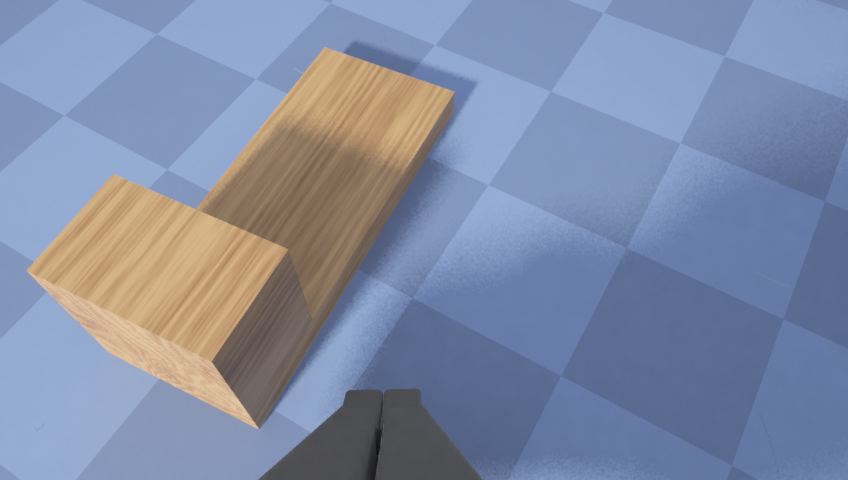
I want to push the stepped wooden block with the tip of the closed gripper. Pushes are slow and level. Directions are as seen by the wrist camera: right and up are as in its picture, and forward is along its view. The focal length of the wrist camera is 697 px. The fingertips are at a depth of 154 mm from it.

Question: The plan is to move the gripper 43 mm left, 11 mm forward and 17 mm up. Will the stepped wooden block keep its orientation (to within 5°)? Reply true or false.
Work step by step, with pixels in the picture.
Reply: The push goes from (384, 428) to (204, 344).
In the picture, it goes mostly left.
The center of mass is at (249, 246).
The push's line passes below the center of mass.
Pushing left, below the center of mass, turns it clockwise.
Answer: false

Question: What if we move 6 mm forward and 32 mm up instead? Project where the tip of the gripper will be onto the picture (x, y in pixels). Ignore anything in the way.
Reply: (386, 281)

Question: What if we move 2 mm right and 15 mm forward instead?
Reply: (395, 411)
